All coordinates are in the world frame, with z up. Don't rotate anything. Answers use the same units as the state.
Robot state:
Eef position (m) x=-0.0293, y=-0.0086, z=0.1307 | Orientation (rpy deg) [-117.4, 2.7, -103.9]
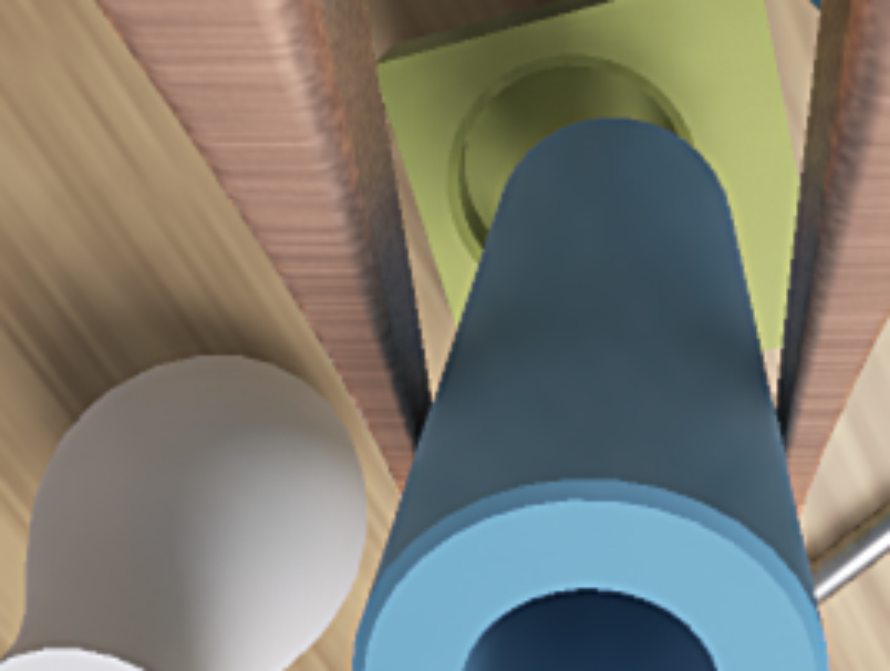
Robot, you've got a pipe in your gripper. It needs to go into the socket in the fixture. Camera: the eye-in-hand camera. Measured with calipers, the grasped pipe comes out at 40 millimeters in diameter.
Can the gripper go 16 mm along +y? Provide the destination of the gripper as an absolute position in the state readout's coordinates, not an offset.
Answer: x=-0.0293, y=0.0074, z=0.1307
